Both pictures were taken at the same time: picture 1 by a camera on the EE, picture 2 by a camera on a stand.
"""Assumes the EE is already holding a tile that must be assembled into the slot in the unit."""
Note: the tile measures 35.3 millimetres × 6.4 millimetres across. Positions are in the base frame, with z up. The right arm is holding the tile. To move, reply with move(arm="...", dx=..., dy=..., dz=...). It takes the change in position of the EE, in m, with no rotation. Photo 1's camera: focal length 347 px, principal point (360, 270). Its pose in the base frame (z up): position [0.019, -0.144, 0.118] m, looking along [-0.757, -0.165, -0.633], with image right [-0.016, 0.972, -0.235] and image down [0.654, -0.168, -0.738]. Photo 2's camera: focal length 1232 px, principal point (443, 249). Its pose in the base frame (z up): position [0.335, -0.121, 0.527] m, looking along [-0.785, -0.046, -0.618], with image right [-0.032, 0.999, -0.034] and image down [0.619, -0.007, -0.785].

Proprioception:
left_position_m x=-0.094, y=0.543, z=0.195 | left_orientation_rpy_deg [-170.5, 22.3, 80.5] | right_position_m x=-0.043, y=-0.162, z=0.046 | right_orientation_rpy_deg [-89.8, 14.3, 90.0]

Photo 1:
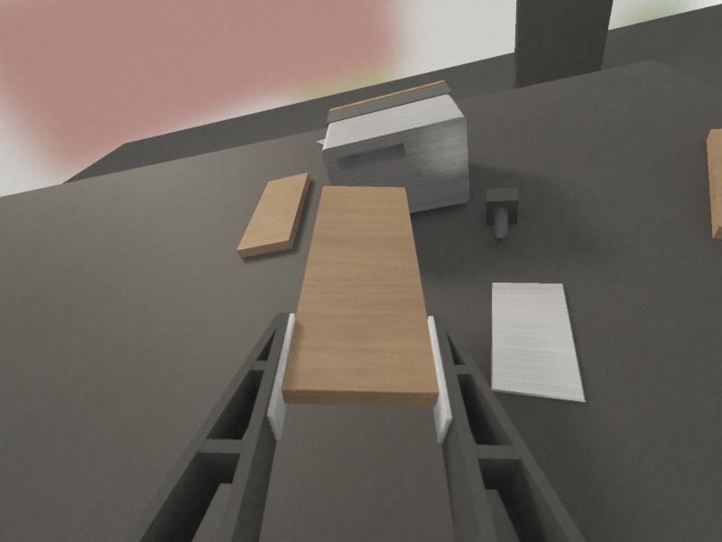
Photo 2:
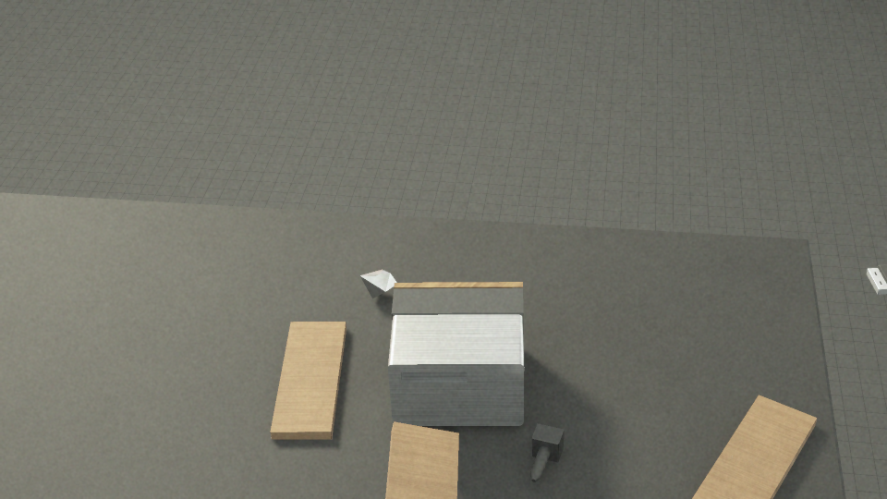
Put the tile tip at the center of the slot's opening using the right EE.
move(arm="right", dx=-0.044, dy=0.003, dz=-0.003)

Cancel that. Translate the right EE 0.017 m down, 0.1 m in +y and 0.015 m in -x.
move(arm="right", dx=-0.015, dy=0.100, dz=-0.017)
